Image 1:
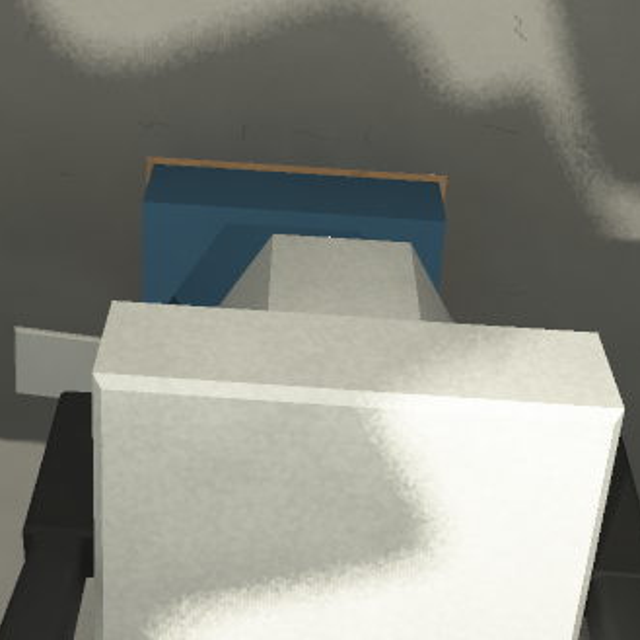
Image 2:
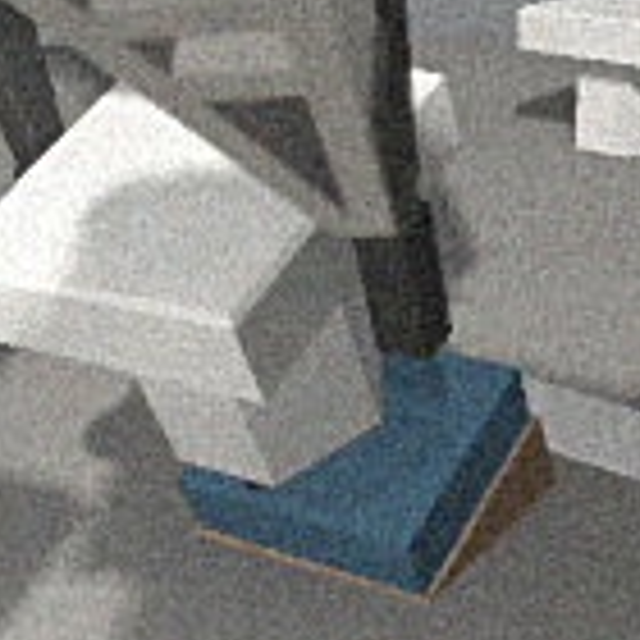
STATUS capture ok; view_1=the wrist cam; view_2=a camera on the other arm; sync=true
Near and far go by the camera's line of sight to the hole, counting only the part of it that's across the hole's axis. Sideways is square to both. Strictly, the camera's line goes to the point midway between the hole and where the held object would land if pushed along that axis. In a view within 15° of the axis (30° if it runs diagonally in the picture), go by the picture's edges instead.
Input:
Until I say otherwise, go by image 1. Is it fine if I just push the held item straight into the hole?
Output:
No. Move the held item 6.3 mm left and 4.1 mm to the far side. Then push it straight in.
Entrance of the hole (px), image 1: (286, 325)
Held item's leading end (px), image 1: (333, 337)
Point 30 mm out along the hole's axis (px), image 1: (278, 474)
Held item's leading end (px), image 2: (280, 397)
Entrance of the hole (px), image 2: (345, 423)
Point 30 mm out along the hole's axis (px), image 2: (288, 274)
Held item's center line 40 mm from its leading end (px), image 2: (191, 179)
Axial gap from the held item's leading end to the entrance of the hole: 8.4 mm
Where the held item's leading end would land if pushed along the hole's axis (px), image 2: (297, 435)
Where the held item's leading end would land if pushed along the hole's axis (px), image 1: (333, 301)
